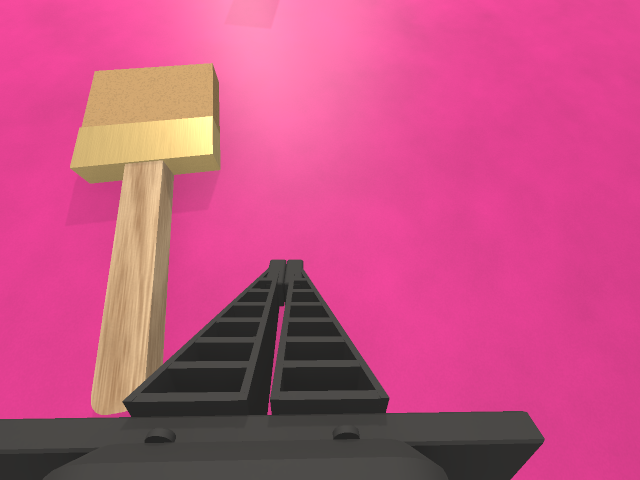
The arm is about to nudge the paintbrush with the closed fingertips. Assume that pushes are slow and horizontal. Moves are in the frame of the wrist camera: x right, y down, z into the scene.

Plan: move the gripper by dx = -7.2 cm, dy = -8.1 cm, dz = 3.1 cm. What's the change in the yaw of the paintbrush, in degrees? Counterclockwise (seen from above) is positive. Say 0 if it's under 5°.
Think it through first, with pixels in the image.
The push goes from (287, 270) to (165, 119).
In the image, it goes mostly up.
The center of mass is at (151, 160). Projected to the push's height, it's at (148, 157).
The push's line passes right of the center of mass.
Pushing up, right of the center of mass, turns it counterclockwise.
Answer: 16

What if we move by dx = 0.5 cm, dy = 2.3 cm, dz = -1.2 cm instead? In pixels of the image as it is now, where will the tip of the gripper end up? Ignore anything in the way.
(297, 331)
